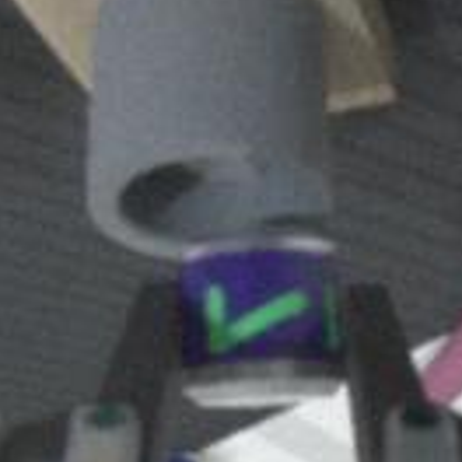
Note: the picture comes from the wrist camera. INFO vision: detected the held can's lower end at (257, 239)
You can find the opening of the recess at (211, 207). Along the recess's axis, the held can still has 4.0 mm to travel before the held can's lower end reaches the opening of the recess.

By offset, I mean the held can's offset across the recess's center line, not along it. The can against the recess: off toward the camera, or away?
away
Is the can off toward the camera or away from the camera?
away from the camera
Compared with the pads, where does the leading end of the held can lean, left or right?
left
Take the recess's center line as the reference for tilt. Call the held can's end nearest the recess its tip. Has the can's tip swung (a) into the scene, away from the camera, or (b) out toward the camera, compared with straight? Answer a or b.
b
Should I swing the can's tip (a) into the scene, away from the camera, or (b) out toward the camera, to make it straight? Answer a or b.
a
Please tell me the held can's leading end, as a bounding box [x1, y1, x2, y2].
[191, 225, 323, 251]
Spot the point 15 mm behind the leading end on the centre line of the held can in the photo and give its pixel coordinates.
(262, 343)
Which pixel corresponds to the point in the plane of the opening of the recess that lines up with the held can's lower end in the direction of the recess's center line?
(257, 214)
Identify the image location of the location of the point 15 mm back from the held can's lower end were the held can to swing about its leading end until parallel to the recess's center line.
(260, 336)
